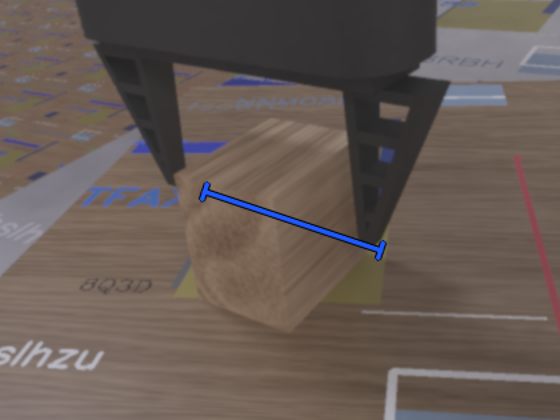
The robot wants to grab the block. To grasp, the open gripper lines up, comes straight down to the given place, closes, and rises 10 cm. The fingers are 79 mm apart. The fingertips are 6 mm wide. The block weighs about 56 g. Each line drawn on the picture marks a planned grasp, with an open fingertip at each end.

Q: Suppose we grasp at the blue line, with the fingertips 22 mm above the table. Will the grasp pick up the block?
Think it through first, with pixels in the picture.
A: Open fingertips: (204, 191) and (380, 250)
Way in: clear.
The fingers overlap it by 26 mm from their tips.
Width at the pads: 38 mm
Once gripped, the pads press on it about 5° from head-on.
Weight: about 56 g
Center of mass: (279, 217), 3 mm horizontally from the middle of where it's gripped
The pads can hold that.
Answer: Yes
